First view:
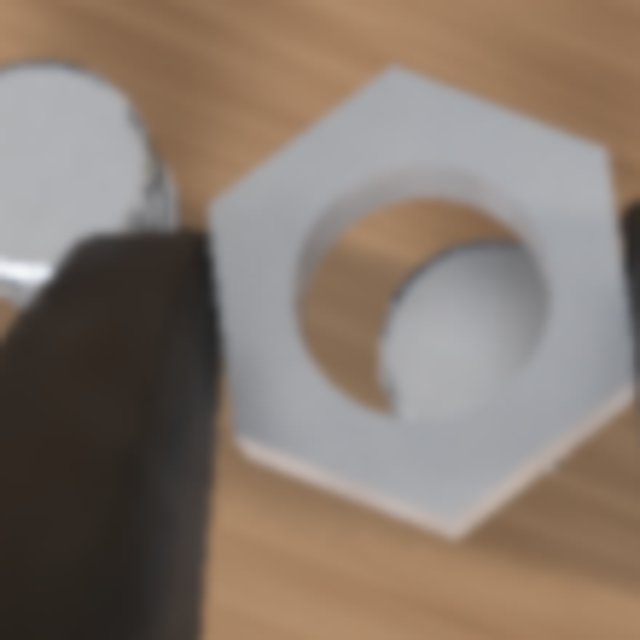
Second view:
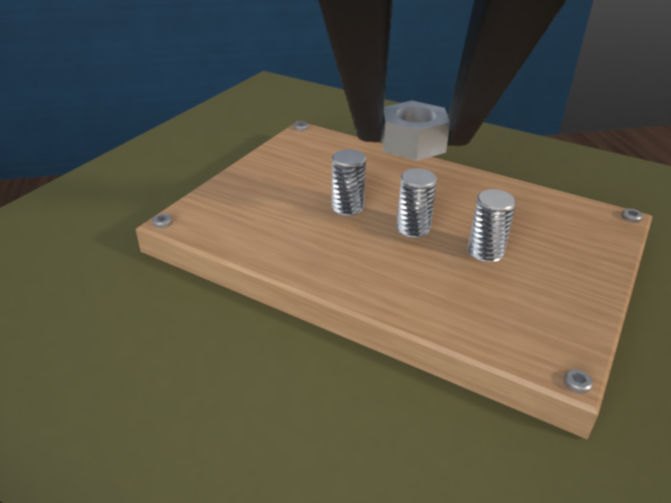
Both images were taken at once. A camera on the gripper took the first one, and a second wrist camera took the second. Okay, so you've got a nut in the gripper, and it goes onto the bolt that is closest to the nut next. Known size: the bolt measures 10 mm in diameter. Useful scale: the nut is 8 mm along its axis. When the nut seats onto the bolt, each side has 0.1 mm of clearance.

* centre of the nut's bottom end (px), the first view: [428, 319]
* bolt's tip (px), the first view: [491, 348]
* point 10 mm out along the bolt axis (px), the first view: [489, 321]
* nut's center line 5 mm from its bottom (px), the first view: [425, 302]
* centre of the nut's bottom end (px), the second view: [412, 145]
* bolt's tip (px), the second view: [419, 176]
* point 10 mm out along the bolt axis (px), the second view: [422, 142]
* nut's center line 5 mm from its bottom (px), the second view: [414, 127]
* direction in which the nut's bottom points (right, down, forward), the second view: [-0.01, 0.81, 0.58]
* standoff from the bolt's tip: 9 mm
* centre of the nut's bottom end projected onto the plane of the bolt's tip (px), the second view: [409, 175]
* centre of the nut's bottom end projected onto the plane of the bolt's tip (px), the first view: [432, 343]

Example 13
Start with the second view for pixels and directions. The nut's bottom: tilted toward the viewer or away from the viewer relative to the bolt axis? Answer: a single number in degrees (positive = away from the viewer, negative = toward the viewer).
-1

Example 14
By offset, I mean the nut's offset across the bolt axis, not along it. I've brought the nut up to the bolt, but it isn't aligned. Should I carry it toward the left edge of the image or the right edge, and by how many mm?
The right edge, 3 mm

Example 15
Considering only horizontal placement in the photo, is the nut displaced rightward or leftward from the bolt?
It's displaced leftward.
